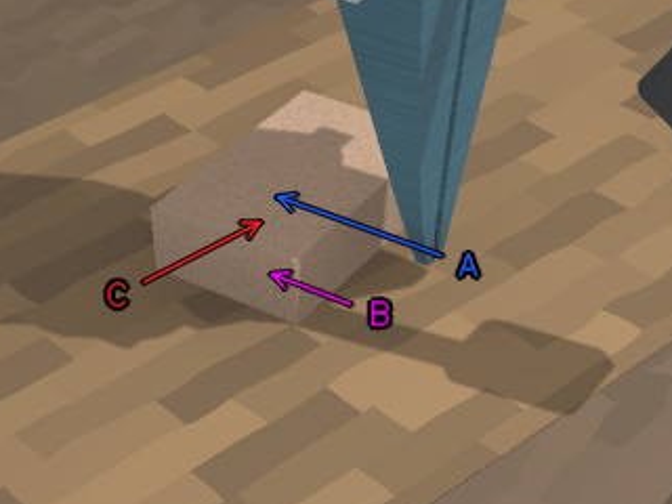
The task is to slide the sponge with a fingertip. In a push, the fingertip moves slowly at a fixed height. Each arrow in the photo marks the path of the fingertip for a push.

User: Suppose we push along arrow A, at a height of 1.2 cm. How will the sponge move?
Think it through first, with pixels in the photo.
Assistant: The push goes from (441, 255) to (278, 196).
In the photo, it goes mostly left.
The center of mass is at (300, 200). Projected to the push's height, it's at (301, 204).
The push's line passes through the center of mass.
Pushing left, through the center of mass, slides it with almost no turn.
Answer: It slides along with almost no turn.
